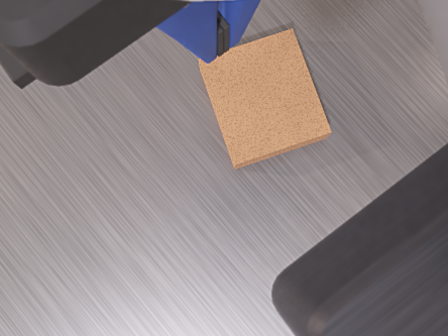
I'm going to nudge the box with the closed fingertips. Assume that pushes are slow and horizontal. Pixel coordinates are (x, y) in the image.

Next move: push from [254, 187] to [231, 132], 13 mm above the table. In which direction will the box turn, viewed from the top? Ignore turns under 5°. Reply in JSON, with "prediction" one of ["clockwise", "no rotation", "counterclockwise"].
{"prediction": "clockwise"}
